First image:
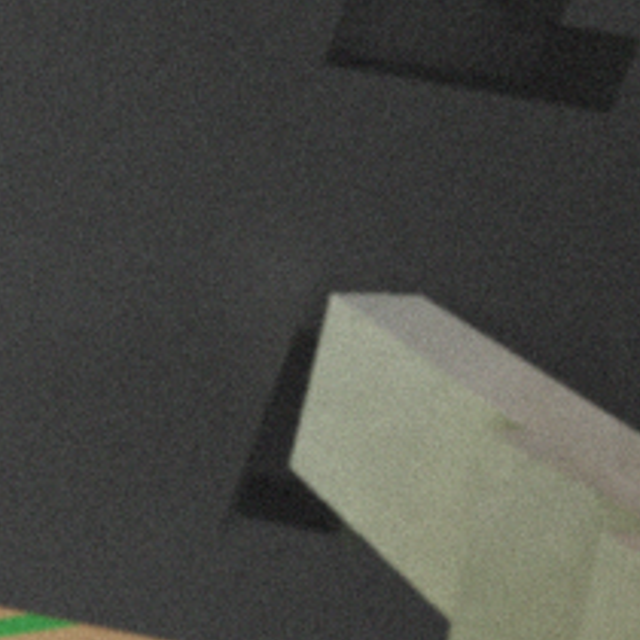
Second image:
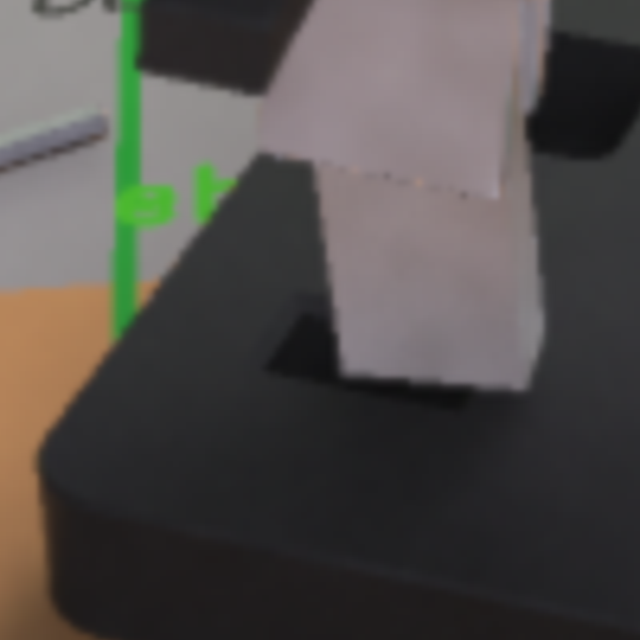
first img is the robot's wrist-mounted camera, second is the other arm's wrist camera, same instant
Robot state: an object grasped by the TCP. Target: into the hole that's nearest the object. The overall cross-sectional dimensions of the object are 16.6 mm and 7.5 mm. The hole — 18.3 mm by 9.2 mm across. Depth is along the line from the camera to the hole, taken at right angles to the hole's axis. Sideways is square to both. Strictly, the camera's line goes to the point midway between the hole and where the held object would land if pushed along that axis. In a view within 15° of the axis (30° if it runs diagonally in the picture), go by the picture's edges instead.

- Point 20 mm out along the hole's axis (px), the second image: [366, 165]
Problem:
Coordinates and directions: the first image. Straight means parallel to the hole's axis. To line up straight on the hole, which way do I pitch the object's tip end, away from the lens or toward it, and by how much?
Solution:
Away from the lens, 6°
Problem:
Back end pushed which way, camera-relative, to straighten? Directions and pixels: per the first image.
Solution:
Toward the camera.
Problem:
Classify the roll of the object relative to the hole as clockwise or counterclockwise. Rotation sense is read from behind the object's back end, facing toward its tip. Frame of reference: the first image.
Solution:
Counterclockwise
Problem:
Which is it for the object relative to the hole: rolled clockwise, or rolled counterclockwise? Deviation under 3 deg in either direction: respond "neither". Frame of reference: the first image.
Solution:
Counterclockwise
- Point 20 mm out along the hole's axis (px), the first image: [441, 567]
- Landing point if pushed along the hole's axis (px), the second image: [445, 361]
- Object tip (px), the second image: [444, 354]
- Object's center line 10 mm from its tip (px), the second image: [435, 271]
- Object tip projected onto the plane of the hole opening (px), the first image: [348, 377]
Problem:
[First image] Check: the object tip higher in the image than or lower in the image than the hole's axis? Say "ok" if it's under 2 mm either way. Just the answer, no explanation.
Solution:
Higher
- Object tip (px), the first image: [352, 381]
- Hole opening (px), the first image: [326, 444]
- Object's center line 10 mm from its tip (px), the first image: [423, 437]
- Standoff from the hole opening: 1 mm
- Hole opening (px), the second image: [375, 349]
